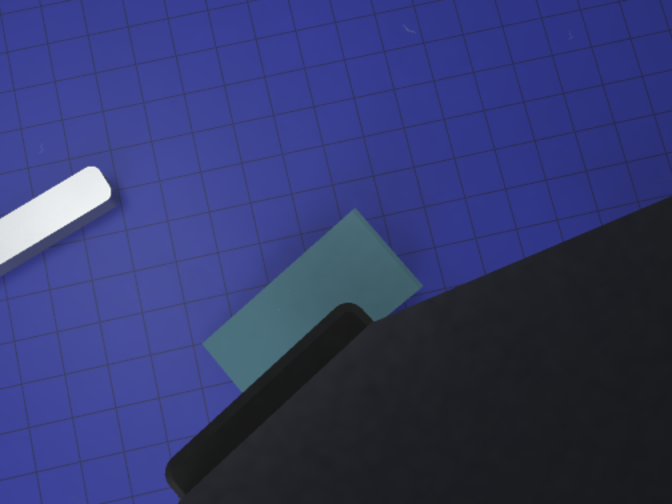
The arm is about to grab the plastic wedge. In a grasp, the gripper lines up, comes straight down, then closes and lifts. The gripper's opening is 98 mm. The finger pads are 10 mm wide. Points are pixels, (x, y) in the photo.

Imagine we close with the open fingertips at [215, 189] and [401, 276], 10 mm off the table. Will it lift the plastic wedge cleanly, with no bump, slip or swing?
No
